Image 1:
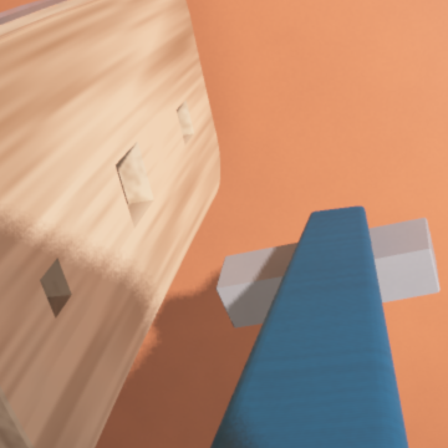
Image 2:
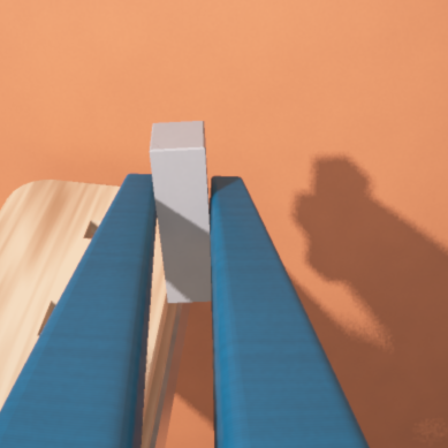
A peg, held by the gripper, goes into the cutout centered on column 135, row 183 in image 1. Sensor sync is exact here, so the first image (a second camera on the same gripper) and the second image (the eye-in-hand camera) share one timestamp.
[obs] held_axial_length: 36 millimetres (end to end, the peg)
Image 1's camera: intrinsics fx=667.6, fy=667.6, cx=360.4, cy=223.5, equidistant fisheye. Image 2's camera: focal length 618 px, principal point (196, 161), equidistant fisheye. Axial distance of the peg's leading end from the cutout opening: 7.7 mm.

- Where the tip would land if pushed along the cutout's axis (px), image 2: (189, 312)
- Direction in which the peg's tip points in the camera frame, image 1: [-0.97, 0.19, 0.14]
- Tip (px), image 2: (190, 286)
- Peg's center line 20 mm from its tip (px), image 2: (184, 209)

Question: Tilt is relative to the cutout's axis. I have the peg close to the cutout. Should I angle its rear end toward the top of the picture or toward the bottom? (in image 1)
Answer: Bottom

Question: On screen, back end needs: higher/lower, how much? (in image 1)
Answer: Lower, 4°
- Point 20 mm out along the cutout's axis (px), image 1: (261, 164)

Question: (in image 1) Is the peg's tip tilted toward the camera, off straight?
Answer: No.

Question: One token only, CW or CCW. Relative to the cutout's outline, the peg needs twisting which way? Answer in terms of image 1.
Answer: CW

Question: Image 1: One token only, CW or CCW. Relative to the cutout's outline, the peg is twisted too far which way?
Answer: CCW
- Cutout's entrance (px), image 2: (67, 321)

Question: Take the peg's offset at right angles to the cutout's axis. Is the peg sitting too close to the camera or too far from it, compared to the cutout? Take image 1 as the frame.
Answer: Too far

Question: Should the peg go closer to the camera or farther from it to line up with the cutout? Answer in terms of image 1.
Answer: Closer
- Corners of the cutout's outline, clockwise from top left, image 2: (51, 300), (96, 306), (85, 343), (36, 335)
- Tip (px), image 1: (228, 292)

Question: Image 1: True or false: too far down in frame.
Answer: True

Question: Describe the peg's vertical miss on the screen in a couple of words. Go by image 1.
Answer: Too far down
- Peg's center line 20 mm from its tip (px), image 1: (340, 271)
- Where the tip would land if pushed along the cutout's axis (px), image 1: (187, 296)
